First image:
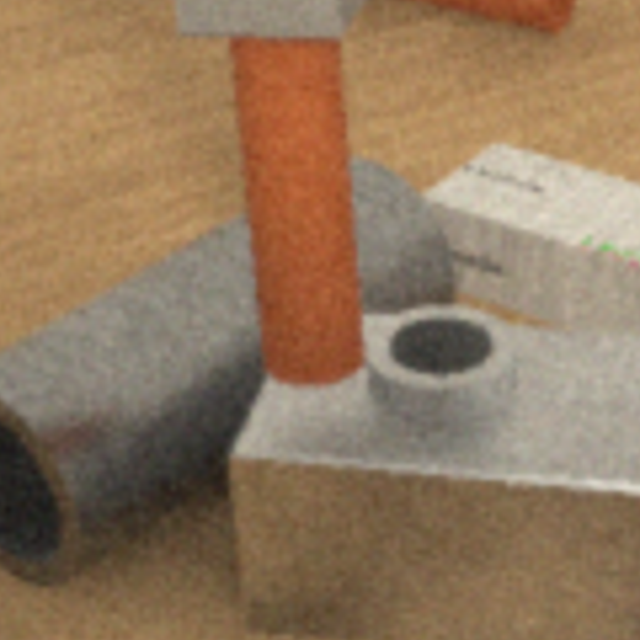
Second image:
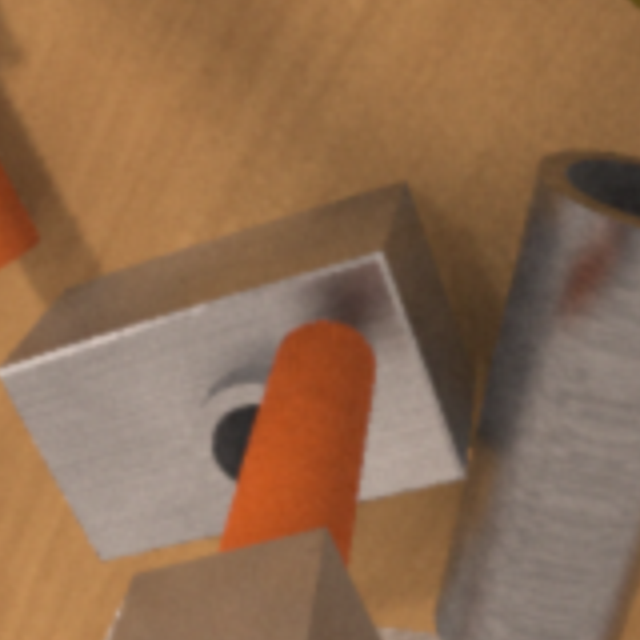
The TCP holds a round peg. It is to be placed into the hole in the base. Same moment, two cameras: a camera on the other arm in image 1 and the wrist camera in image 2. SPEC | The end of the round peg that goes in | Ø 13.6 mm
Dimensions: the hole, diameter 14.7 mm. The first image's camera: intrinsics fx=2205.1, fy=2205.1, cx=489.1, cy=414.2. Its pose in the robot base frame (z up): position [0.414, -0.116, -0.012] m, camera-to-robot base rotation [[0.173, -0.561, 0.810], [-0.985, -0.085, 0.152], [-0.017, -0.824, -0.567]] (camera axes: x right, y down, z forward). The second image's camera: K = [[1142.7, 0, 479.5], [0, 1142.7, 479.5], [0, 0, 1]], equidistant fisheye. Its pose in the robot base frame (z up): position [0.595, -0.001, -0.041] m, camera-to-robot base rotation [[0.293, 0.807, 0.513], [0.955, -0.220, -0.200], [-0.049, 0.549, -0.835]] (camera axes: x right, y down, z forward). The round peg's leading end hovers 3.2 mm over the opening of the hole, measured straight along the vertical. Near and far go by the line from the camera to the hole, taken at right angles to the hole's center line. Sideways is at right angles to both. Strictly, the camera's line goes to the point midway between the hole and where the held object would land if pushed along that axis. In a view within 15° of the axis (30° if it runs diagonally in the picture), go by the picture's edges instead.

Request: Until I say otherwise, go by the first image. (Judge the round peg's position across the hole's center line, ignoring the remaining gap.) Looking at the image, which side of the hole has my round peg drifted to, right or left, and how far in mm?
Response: Left, 17 mm

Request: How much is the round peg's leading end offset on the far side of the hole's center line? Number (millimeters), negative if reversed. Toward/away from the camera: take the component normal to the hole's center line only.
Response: -7

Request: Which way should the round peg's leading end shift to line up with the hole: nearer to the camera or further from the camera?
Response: Further

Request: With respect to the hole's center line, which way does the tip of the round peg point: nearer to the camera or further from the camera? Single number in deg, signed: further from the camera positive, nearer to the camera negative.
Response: -3.5
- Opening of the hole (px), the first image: (441, 345)
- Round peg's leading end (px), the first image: (315, 361)
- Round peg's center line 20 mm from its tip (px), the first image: (302, 227)
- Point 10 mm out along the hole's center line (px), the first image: (439, 283)
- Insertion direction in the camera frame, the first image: [0.02, 0.82, 0.57]
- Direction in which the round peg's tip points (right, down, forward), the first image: [0.04, 0.86, 0.52]
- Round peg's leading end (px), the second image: (325, 366)
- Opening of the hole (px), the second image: (261, 449)
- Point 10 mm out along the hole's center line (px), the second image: (245, 488)
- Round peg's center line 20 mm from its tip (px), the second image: (306, 451)
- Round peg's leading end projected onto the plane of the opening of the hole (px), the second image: (329, 355)
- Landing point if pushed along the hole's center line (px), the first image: (316, 381)
